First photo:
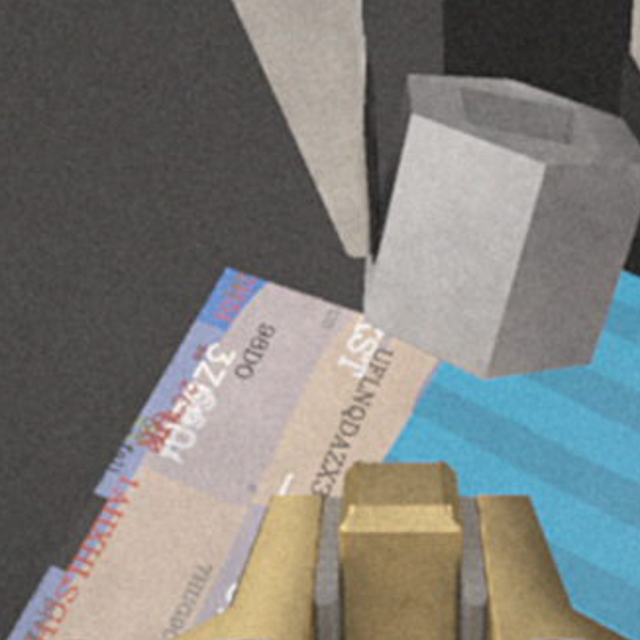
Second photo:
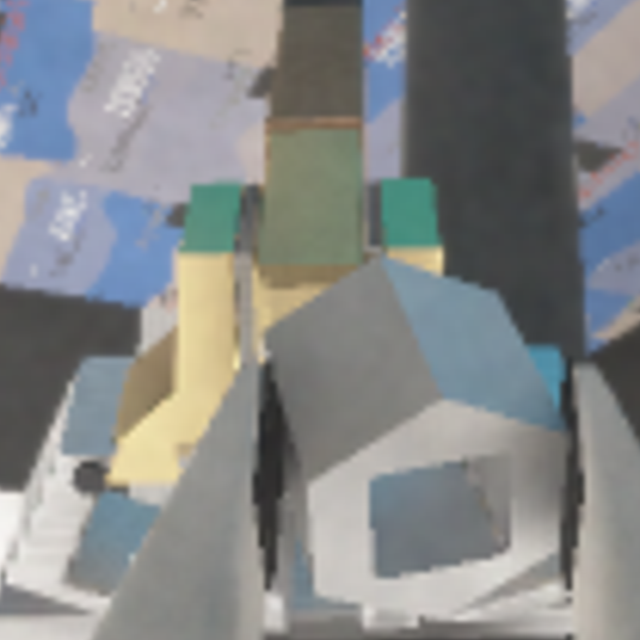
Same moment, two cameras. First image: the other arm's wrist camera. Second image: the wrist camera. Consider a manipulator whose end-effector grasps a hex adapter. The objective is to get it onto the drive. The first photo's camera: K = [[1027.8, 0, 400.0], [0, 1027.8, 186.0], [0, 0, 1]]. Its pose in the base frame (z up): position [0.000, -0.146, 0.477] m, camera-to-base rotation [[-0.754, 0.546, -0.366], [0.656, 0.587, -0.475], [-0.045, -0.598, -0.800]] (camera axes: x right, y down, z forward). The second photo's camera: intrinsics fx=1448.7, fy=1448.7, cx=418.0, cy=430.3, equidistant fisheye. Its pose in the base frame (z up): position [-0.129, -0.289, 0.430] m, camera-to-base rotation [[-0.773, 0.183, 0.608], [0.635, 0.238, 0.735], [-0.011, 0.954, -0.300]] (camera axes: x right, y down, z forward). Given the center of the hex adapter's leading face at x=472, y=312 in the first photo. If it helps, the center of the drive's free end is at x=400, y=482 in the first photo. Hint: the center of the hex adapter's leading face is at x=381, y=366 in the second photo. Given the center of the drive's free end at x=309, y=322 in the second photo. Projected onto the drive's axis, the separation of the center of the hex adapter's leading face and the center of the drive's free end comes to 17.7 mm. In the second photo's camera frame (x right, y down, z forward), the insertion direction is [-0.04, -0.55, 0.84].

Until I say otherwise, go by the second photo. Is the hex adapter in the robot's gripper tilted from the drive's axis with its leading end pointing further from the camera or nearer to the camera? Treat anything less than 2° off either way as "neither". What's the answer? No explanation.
Nearer
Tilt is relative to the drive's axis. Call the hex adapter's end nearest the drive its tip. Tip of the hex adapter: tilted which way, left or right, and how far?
13° to the left
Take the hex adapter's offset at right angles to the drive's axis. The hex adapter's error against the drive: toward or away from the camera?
Toward
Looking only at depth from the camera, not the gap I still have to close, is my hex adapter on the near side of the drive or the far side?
It's on the near side.
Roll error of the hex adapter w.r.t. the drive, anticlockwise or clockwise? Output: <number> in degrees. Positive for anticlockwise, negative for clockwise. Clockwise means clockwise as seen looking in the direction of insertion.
+1
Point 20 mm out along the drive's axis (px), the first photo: x=400, y=308
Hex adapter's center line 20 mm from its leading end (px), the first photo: x=519, y=141
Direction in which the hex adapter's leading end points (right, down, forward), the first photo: [-0.21, 0.91, 0.35]
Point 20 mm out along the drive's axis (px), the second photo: x=305, y=418
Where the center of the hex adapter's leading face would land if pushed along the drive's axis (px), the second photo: x=377, y=284
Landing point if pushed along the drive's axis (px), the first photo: x=469, y=461
